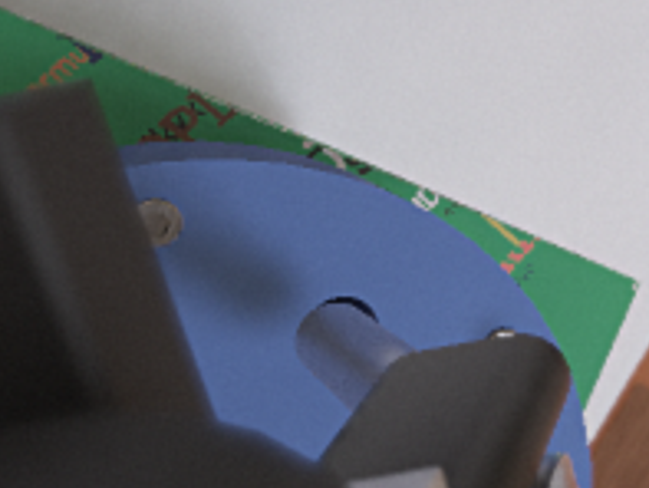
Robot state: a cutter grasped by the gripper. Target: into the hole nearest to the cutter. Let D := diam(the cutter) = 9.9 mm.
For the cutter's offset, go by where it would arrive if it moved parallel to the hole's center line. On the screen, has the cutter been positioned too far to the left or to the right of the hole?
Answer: It has been positioned too far to the left.
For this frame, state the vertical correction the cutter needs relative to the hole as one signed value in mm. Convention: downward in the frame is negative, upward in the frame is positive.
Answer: -1.6 mm
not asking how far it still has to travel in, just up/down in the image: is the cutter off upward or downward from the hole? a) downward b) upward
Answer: b
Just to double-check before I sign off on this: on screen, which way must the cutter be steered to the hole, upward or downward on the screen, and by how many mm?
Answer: Downward, 1.6 mm
